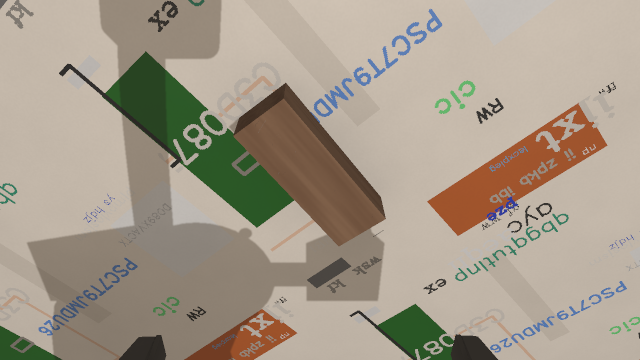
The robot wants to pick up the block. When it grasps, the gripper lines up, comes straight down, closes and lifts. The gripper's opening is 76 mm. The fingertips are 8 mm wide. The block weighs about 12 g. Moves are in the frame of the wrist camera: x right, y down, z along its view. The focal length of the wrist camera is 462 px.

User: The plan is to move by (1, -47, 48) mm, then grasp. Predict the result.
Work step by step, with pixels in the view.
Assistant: Open fingertips: (210, 169) and (416, 170)
Their height above the table: 7 mm
Way in: clear.
The fingers overlap it by 8 mm from their tips.
Width at the pads: 34 mm
Once gripped, the pads press on it about 10° from head-on.
Weight: about 12 g
Center of mass: (313, 169), 1 mm horizontally from the middle of where it's gripped
The pads can hold that.
Answer: It's held firmly, and lifts cleanly.

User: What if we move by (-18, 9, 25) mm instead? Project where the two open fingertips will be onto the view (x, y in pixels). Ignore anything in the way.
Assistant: (133, 344) and (373, 343)

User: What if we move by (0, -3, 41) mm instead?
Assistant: (203, 293) and (419, 293)

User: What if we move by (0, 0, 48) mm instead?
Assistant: (208, 297) and (415, 297)

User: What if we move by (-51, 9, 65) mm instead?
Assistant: (91, 308) and (280, 308)
